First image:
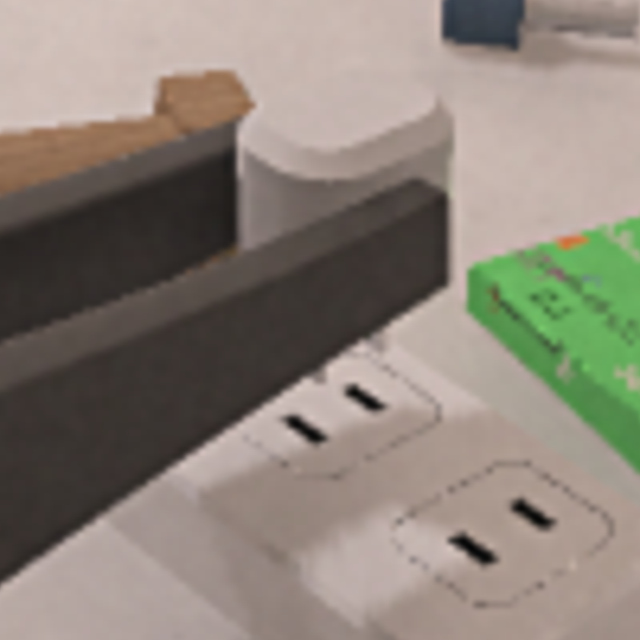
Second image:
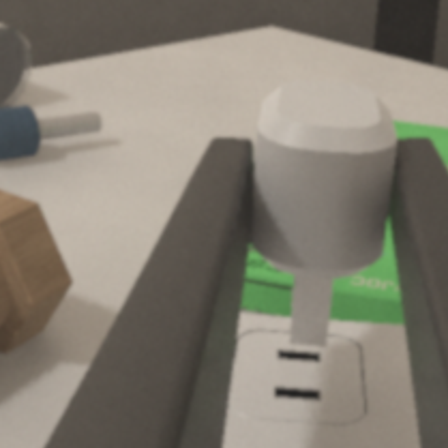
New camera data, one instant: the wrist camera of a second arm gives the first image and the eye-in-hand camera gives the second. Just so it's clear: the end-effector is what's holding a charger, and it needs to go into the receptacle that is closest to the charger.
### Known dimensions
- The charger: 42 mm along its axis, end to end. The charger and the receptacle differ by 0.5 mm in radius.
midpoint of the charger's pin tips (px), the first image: (339, 360)
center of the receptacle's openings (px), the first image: (334, 413)
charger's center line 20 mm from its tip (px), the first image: (344, 246)
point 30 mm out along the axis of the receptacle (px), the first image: (340, 247)
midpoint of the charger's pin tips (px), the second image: (308, 326)
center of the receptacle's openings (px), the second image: (298, 374)
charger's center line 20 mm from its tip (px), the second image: (317, 225)
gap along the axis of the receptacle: 11 mm
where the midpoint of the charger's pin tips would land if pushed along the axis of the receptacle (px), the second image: (303, 375)
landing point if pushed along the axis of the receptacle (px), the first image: (337, 417)
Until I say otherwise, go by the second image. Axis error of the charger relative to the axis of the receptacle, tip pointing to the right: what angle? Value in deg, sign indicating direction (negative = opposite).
0.0
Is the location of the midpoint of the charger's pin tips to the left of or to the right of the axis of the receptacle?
right
